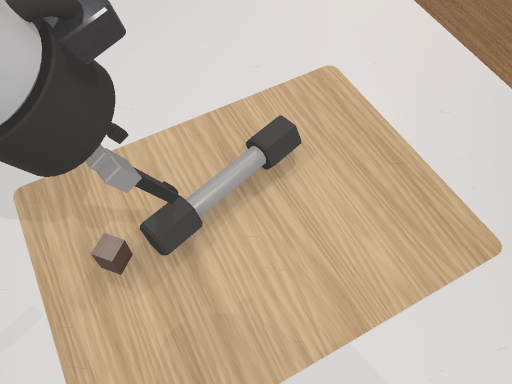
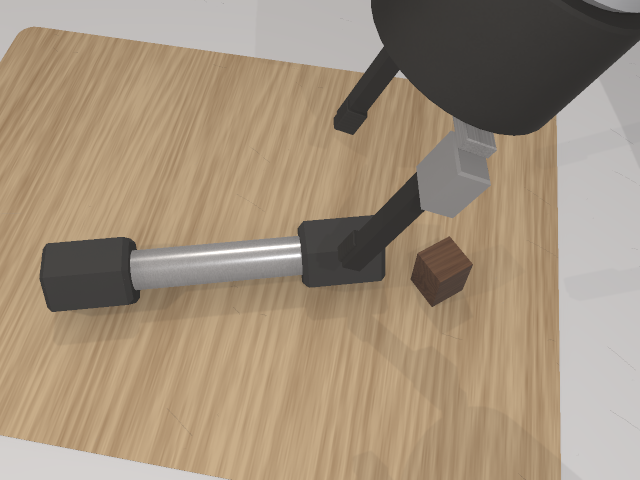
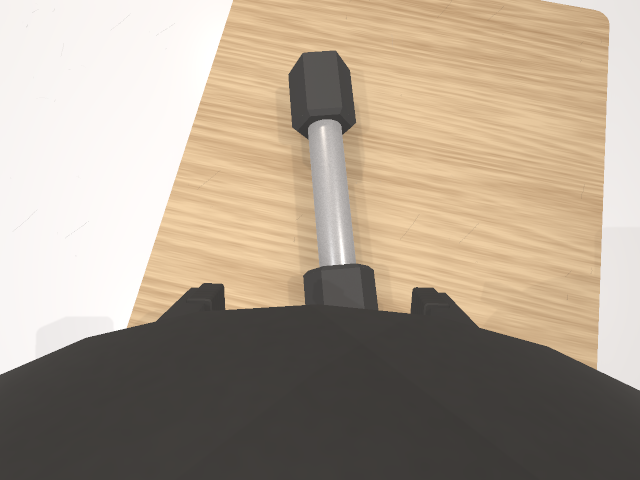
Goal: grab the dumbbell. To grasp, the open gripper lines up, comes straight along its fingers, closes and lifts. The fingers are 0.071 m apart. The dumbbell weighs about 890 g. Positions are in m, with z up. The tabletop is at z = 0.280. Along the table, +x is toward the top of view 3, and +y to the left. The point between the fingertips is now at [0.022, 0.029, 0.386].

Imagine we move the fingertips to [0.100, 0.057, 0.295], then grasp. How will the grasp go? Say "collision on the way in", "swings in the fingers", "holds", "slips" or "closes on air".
collision on the way in

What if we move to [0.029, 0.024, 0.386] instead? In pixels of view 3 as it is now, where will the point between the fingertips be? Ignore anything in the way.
[331, 282]

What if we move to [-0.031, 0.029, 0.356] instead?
[317, 424]
